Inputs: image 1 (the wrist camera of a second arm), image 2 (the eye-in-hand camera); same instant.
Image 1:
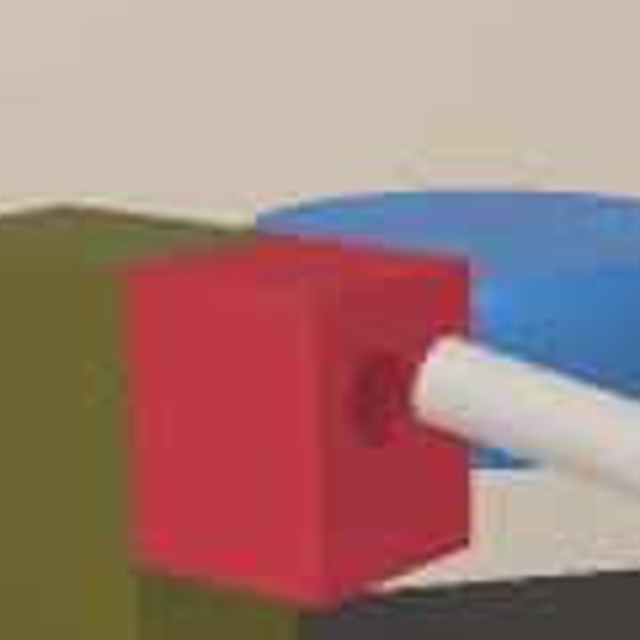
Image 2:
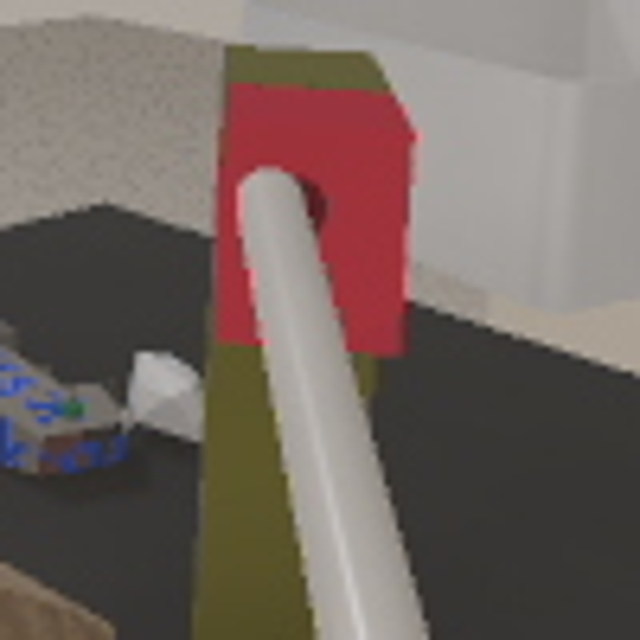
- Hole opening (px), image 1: [379, 397]
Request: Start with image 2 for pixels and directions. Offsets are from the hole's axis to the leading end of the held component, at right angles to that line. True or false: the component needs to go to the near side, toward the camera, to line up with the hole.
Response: False
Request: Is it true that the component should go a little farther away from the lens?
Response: Yes
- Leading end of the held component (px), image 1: [438, 379]
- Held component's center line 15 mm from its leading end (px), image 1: [568, 426]
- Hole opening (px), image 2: [290, 208]
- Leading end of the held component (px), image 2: [268, 198]
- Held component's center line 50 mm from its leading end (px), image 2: [323, 429]
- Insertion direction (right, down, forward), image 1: [-0.84, -0.16, 0.53]
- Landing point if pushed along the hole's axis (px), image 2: [266, 178]
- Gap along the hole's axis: 10.4 mm
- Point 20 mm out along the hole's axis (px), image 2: [297, 253]
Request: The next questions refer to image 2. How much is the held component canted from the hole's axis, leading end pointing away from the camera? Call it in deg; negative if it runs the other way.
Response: -11.9
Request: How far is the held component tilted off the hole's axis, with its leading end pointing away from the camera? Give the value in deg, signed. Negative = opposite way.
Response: -11.9
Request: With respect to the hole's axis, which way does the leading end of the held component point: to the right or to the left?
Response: Left
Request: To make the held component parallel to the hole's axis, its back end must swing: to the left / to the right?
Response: Left
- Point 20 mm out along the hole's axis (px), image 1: [538, 425]
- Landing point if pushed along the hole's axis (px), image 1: [356, 365]
